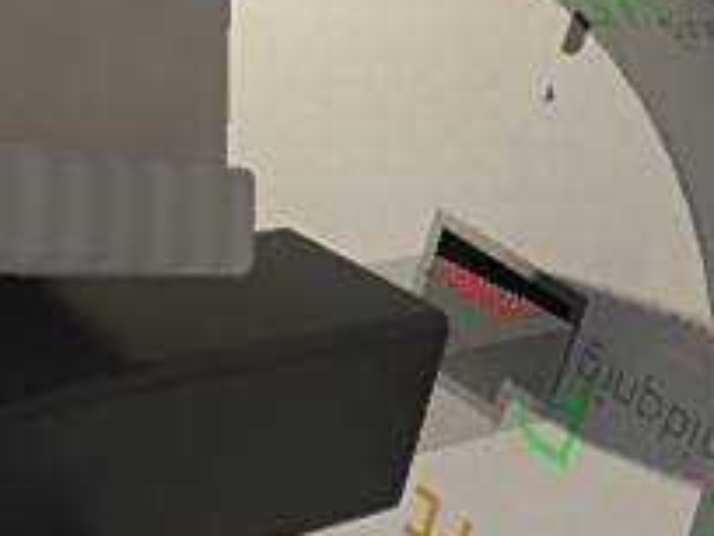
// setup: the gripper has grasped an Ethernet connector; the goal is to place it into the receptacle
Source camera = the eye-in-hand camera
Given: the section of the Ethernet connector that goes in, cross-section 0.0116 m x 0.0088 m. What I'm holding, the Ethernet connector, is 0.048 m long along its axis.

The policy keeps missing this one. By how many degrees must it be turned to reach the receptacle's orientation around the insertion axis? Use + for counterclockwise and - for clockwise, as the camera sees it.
-3°

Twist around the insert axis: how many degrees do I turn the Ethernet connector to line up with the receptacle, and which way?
3°, clockwise

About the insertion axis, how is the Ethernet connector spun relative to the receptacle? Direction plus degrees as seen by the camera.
CCW 3°

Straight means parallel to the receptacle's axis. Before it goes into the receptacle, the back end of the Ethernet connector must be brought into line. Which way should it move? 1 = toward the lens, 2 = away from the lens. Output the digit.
2

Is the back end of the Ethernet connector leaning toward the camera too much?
Yes

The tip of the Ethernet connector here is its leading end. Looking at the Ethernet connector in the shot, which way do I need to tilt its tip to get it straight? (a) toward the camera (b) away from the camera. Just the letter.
a

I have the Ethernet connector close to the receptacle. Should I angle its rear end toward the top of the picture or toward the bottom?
Top

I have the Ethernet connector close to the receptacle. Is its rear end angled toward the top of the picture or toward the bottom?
Bottom

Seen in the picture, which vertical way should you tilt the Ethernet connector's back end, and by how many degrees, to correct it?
Up, 2°

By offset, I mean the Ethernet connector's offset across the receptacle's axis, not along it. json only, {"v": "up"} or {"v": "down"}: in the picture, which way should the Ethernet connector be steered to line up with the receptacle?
{"v": "up"}

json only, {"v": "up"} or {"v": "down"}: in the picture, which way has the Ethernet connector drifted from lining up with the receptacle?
{"v": "down"}

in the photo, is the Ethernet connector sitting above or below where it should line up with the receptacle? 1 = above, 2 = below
2

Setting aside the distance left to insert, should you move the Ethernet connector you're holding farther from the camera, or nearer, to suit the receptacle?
Farther
